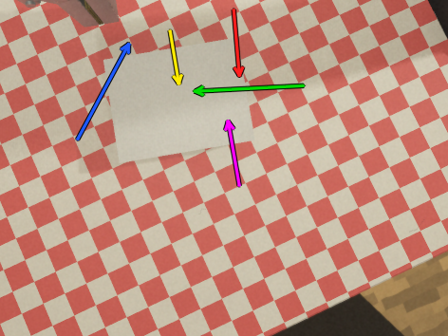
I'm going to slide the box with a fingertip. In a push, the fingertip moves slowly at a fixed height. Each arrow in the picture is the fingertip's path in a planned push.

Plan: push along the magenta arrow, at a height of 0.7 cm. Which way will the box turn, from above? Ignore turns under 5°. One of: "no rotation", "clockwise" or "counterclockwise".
counterclockwise
